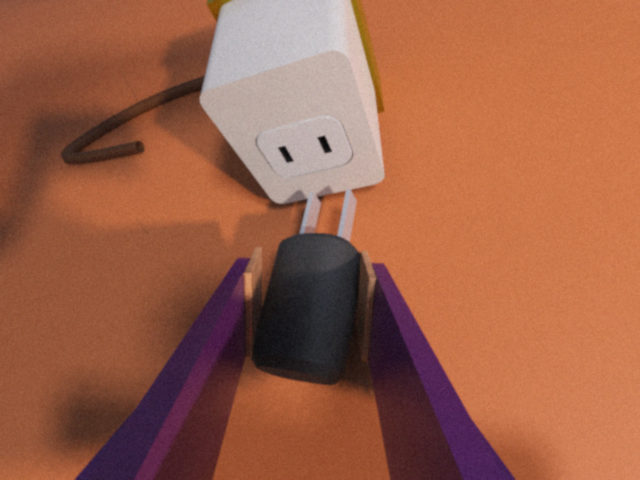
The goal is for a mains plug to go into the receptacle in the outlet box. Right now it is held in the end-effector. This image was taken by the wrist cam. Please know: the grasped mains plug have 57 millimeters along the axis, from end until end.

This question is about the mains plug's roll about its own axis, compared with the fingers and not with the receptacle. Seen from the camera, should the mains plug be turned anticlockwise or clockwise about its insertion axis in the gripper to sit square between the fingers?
Clockwise
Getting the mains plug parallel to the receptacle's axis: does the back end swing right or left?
right
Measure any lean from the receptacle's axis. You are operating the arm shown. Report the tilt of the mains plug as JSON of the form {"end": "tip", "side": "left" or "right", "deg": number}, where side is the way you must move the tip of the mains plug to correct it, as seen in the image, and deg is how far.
{"end": "tip", "side": "left", "deg": 11}
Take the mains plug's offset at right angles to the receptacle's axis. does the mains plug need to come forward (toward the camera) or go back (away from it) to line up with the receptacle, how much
forward, 13.1 mm
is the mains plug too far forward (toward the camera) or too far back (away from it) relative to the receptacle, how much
too far back, 13.1 mm
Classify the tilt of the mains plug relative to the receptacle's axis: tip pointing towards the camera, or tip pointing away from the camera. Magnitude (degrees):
towards, 4 deg
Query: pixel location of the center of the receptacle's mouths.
(305, 149)
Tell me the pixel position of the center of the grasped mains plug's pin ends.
(333, 195)
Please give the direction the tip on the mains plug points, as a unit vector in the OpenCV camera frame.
[0.19, -0.88, 0.44]
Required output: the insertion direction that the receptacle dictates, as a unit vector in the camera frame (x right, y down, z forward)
[-0.01, -0.86, 0.52]
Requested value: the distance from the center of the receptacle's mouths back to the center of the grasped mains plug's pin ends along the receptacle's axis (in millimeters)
7.7 mm
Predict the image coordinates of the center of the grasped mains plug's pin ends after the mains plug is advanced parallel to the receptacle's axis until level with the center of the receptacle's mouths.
(332, 177)
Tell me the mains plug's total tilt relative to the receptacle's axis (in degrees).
12 deg
